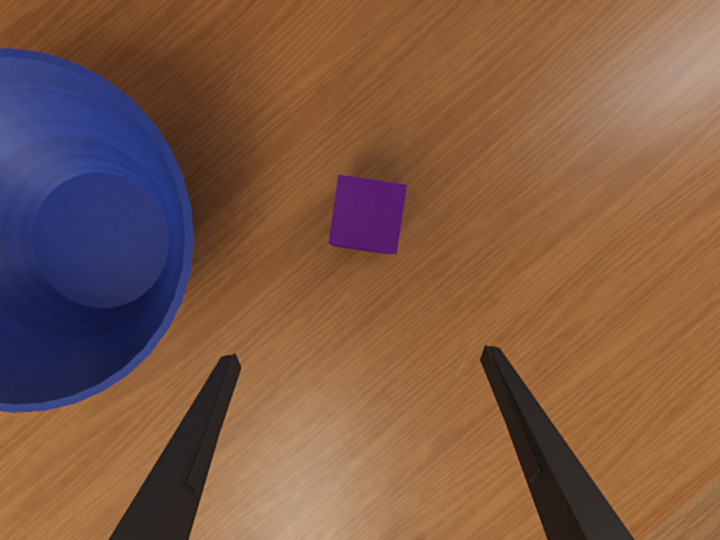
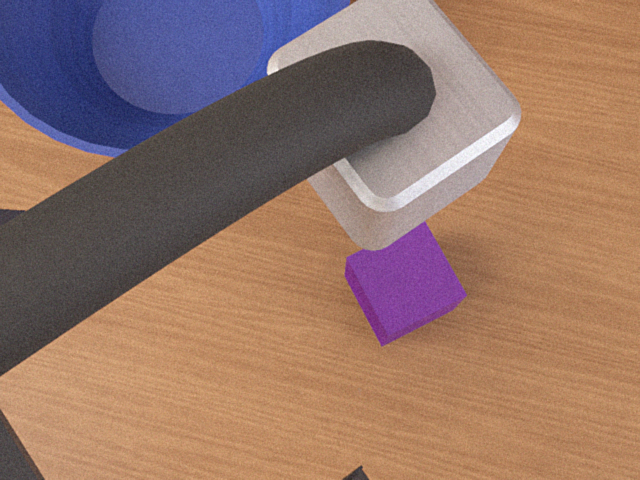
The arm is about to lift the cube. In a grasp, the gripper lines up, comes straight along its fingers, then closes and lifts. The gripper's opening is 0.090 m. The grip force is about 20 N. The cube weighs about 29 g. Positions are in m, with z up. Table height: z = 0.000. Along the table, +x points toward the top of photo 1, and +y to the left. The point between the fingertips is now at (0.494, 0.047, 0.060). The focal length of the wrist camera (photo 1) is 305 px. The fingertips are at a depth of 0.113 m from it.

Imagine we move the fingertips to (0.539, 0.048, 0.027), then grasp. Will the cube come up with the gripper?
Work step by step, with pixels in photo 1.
Open fingertips: (264, 242) and (454, 236)
Their height above the table: 0.027 m
Way in: clear.
The fingers overlap it by 0.007 m from their tips.
Width at the pads: 0.032 m
Once gripped, the pads press on it about 5° from head-on.
Weight: about 29 g
Center of mass: (366, 218)
The pads can hold that.
Answer: Yes.
